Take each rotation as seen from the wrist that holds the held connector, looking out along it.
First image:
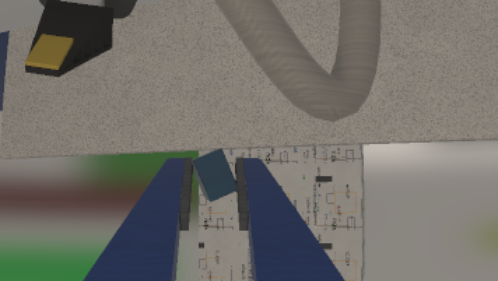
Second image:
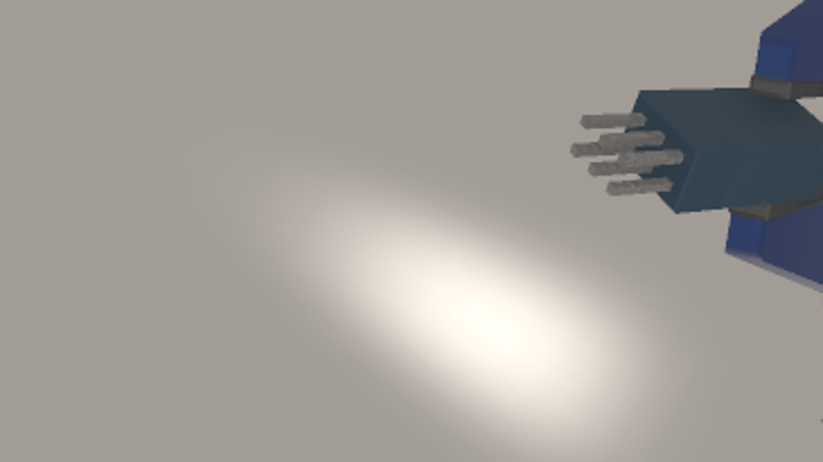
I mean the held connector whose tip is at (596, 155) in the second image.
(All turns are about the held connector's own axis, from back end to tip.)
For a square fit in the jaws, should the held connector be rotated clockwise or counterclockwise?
clockwise

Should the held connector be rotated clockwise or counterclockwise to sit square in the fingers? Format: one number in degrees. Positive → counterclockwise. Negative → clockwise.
-23
